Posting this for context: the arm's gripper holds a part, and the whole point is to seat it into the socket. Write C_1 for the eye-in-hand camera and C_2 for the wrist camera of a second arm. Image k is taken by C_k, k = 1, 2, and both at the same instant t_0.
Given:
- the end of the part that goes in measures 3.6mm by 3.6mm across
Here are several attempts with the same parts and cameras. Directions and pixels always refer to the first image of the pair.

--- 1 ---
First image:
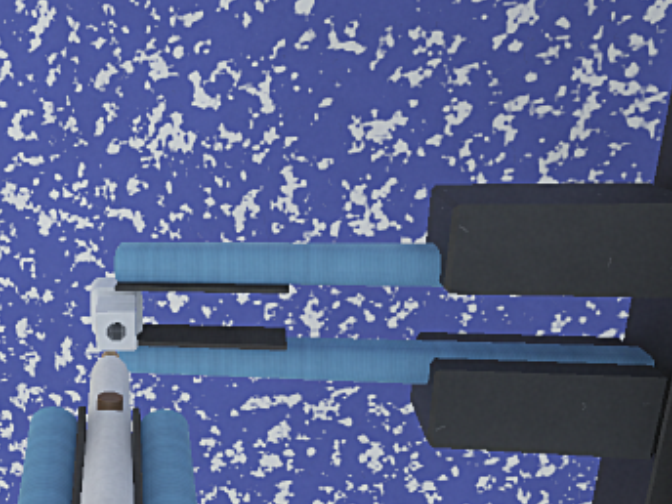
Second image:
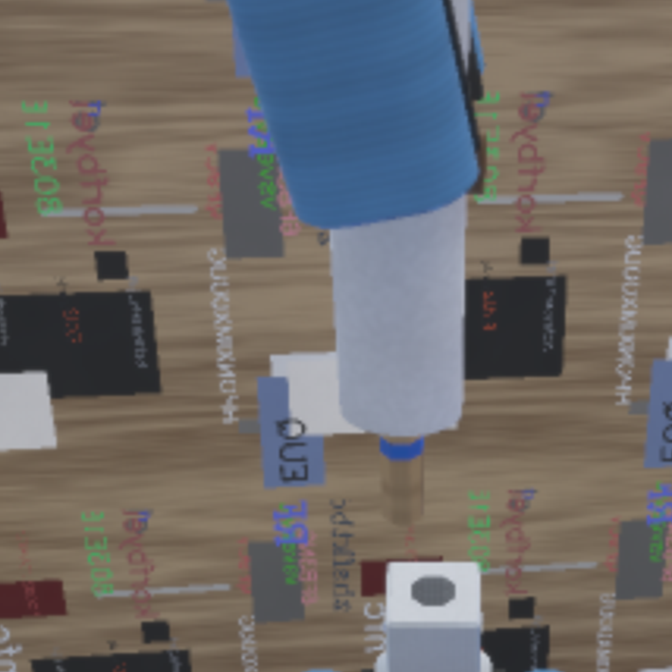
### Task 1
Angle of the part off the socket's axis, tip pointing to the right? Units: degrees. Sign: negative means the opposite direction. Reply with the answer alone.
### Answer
0
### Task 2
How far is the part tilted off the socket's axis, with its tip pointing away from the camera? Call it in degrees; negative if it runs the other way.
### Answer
0
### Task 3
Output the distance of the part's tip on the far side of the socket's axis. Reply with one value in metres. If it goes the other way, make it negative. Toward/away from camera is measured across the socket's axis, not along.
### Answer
0.0028
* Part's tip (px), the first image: (110, 358)
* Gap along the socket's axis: 0.0084 m

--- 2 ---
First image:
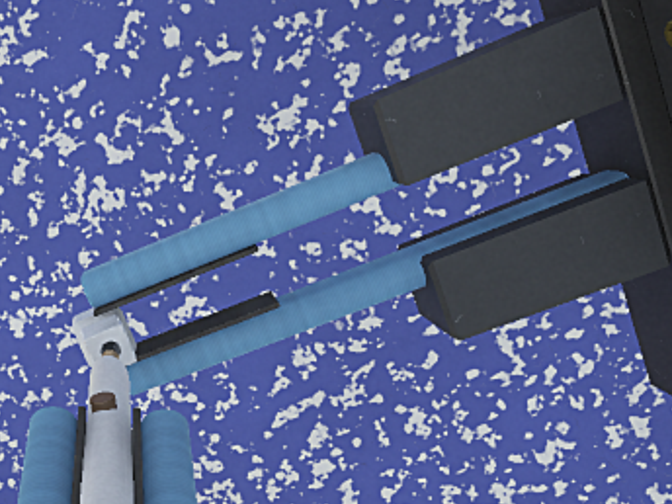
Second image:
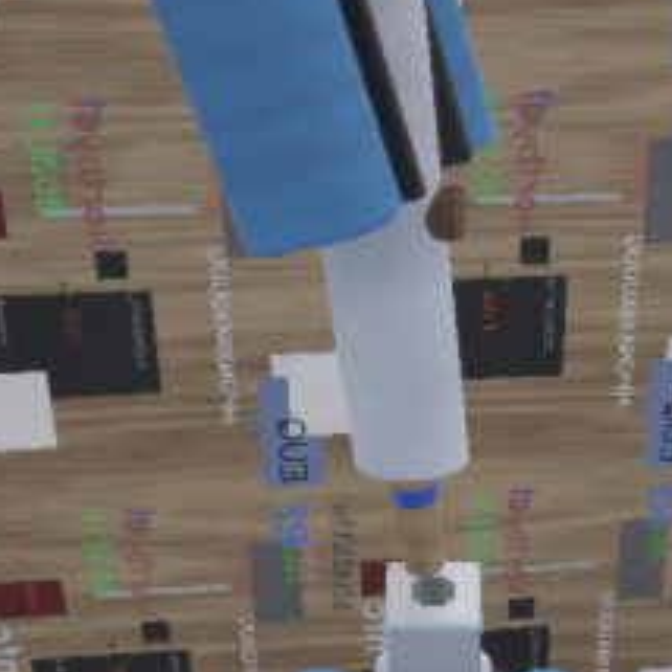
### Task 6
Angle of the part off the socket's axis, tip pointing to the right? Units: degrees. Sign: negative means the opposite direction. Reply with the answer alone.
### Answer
6
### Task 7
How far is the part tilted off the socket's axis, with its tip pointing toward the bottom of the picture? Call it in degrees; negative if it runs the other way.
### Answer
-9
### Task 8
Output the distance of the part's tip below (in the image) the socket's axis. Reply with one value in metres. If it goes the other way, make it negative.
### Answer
0.0010
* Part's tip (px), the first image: (110, 358)
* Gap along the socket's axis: 0.0024 m

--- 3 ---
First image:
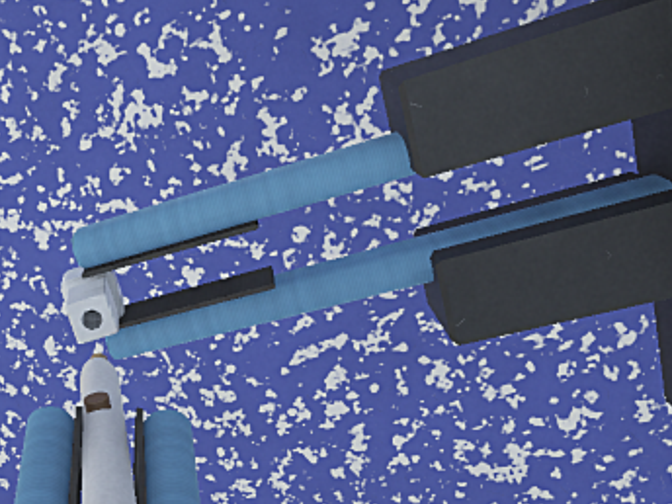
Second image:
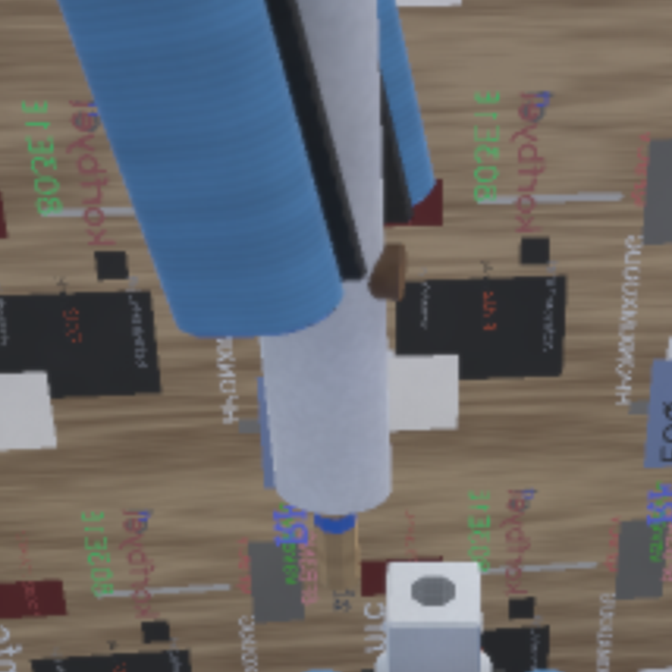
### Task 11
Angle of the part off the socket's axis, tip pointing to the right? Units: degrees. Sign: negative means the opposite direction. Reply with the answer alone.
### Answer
-2
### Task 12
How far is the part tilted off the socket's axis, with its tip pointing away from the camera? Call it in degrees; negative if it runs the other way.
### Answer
1
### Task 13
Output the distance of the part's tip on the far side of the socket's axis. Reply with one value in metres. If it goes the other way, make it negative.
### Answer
0.0088
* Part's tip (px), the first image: (98, 360)
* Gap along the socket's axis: 0.0002 m
